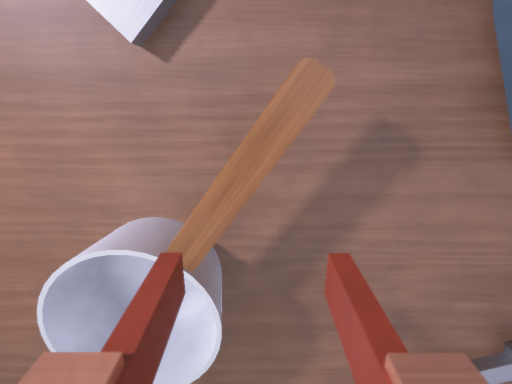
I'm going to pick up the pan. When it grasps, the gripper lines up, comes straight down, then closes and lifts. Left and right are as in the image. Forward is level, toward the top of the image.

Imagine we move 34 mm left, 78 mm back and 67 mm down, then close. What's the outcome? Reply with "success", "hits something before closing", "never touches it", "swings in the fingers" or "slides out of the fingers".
success

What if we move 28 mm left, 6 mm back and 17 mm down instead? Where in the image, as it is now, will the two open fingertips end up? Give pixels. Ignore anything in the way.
(137, 261) and (260, 262)

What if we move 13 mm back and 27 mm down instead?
(198, 263) and (311, 263)

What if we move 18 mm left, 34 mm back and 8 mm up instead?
(147, 344) and (284, 345)

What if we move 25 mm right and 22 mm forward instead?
(239, 226) and (388, 226)
